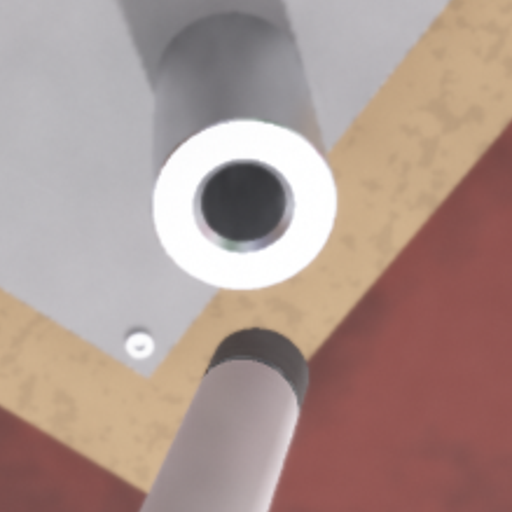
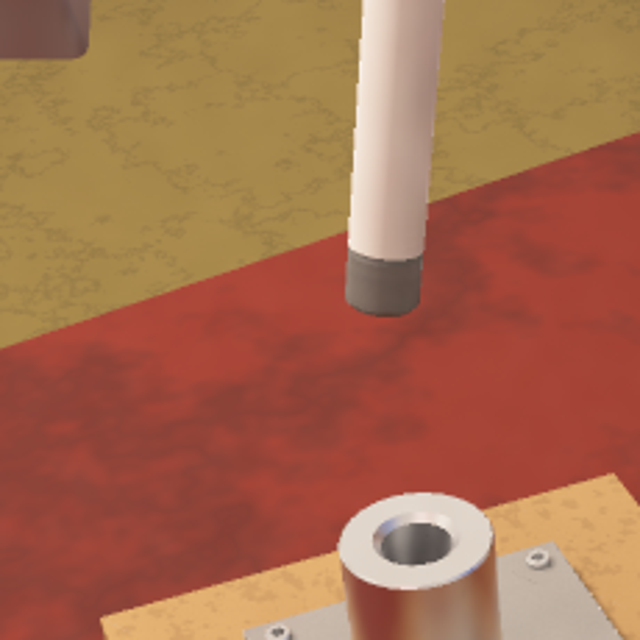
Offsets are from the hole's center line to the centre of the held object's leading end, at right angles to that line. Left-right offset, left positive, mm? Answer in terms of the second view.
1 mm

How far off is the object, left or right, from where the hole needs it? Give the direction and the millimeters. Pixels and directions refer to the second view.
1 mm left

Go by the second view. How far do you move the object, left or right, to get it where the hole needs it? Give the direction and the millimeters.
1 mm right

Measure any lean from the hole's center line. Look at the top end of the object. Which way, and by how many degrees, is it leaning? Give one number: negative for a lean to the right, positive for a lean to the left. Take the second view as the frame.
-10°

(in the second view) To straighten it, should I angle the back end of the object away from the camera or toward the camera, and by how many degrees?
Toward the camera, 9 degrees

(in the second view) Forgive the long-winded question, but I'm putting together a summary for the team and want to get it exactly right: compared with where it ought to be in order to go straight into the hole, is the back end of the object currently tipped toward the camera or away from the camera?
Away

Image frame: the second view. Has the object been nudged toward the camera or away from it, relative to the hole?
Away from it

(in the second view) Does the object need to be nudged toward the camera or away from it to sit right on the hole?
Toward it

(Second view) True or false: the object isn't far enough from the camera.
False
